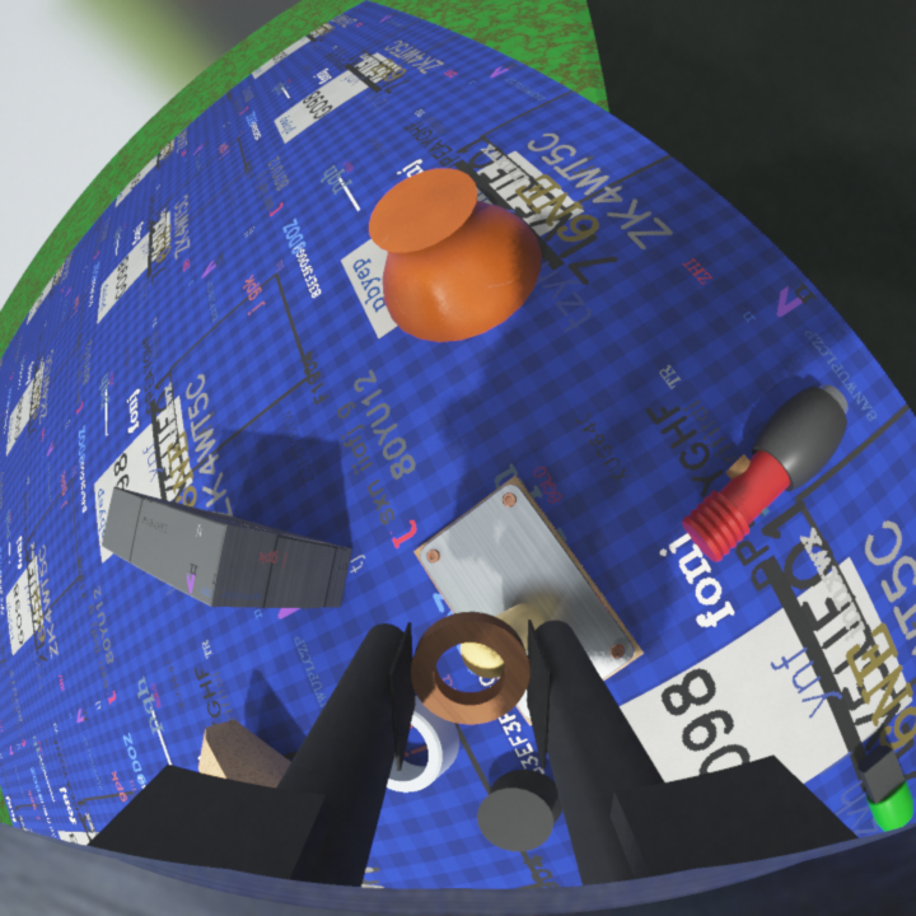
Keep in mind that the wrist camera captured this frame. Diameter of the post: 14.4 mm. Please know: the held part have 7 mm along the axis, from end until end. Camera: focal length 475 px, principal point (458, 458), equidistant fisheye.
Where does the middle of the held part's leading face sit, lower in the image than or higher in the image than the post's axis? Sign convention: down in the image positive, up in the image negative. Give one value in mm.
1.7

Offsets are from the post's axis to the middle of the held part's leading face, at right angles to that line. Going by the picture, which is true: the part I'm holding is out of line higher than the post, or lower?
lower

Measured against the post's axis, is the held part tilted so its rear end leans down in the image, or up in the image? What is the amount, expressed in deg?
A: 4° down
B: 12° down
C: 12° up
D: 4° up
B

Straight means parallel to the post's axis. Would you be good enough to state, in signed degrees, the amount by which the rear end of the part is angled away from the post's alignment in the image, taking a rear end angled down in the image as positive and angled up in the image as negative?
+12°

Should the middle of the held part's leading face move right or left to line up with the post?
Right

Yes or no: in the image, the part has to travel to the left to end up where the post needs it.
No

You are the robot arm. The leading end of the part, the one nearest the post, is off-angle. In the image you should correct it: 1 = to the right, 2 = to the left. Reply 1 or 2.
1
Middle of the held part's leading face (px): (470, 663)
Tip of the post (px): (488, 651)
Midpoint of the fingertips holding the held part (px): (470, 664)
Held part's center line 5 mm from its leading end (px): (470, 672)
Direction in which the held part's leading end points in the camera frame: [0.02, 0.00, 1.00]
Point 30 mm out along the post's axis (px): (449, 679)
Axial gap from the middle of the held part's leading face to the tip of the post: 7.5 mm
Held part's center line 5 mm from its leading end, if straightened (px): (464, 667)
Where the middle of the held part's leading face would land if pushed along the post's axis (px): (478, 657)
